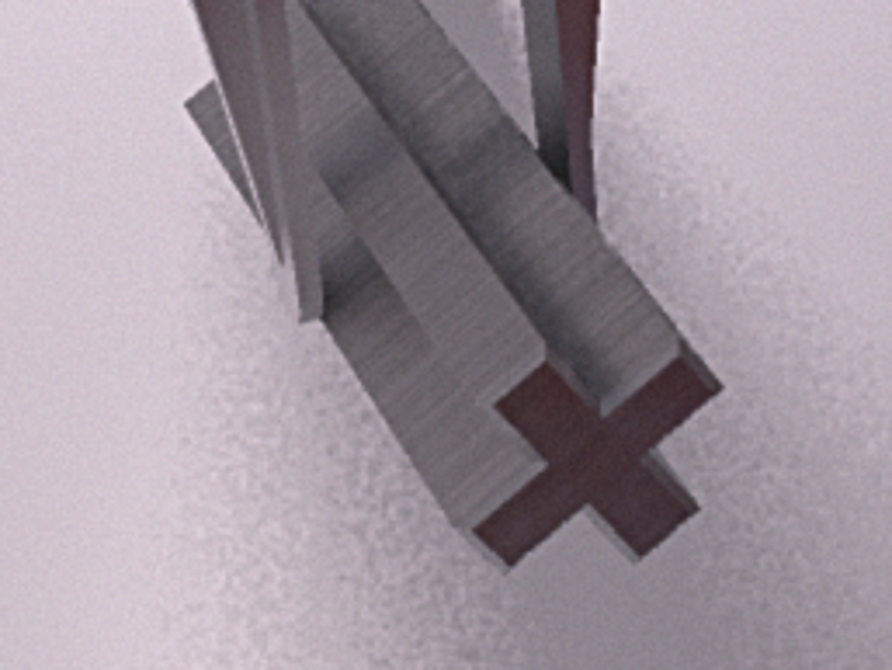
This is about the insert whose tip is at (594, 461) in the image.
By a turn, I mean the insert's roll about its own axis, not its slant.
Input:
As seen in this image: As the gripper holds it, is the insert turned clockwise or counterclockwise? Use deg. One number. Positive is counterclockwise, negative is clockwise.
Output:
31
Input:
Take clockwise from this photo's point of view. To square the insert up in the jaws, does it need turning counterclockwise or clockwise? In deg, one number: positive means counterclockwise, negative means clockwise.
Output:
-31
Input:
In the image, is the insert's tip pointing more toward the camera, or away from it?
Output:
toward
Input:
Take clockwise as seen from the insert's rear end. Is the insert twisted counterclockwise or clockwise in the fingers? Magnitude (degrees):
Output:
31° clockwise
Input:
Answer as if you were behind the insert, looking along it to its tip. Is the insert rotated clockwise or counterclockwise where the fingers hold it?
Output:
clockwise
